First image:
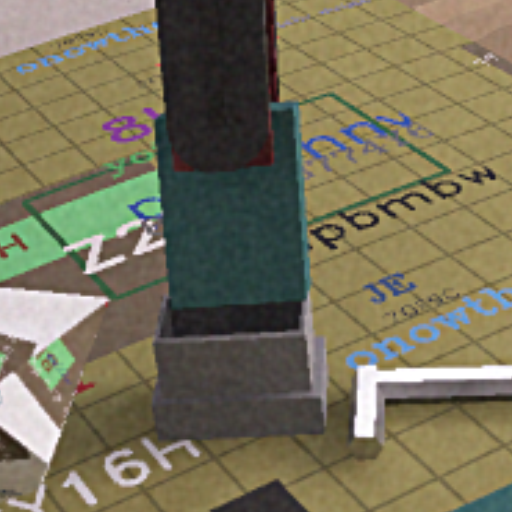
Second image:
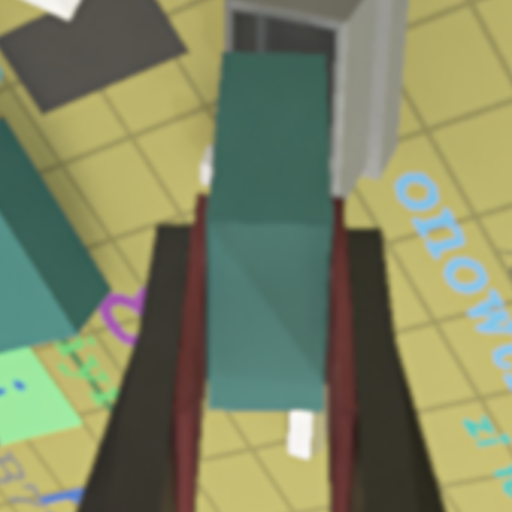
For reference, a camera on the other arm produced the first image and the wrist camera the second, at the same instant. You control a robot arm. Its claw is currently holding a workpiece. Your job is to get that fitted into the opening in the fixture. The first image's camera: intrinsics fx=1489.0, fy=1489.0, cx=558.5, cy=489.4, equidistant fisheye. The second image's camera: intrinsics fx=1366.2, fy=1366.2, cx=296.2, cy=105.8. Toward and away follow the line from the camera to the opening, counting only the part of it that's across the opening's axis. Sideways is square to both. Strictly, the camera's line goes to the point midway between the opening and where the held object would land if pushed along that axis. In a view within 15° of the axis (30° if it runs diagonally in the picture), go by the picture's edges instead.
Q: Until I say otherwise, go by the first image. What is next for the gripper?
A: Tilt the workpiece's tail end 2 degrees left and 20 degrees to the near side, pivoting on its leading end. Shift the workpiece 2.4 mm left. Then push it straight in.
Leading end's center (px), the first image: (242, 297)
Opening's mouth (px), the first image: (231, 313)
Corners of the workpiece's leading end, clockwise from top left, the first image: (180, 293), (311, 285), (306, 301), (170, 310)
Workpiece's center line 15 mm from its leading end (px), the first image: (235, 221)
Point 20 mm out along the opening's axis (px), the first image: (220, 226)
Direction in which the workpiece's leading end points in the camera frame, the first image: [0.03, 0.93, 0.37]
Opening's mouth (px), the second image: (281, 111)
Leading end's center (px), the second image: (271, 140)
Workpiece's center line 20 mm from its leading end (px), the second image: (269, 230)
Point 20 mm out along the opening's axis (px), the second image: (223, 191)
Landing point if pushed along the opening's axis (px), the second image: (281, 127)
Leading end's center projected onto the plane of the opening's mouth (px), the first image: (244, 312)
